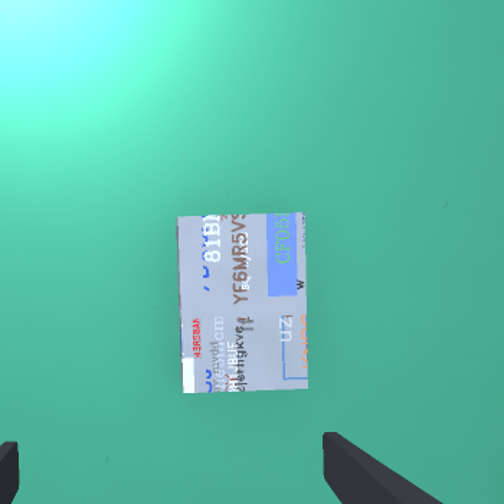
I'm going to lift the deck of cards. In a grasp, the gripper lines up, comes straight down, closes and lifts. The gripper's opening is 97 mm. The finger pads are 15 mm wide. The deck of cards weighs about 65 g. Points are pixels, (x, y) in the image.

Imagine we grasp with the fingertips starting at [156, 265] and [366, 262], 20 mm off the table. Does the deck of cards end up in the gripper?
No
